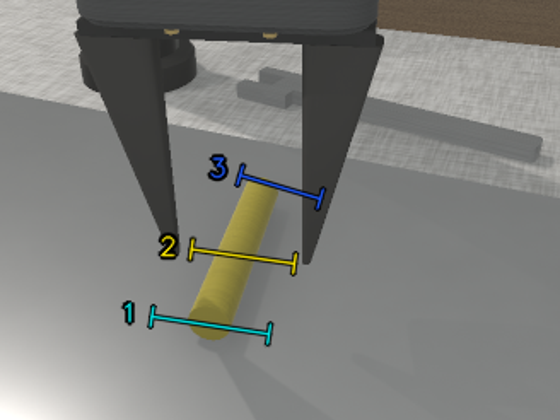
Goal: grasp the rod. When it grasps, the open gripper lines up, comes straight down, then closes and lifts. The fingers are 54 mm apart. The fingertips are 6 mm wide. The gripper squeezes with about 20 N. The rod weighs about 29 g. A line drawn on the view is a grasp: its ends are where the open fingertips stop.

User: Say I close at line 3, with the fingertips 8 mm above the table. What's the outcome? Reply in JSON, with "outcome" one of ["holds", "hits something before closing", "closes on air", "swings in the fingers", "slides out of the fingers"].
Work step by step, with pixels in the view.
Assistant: Open fingertips: (240, 175) and (320, 198)
Way in: clear.
Between the pads: nothing. They close 6 mm to the side of it.
Answer: {"outcome": "closes on air"}
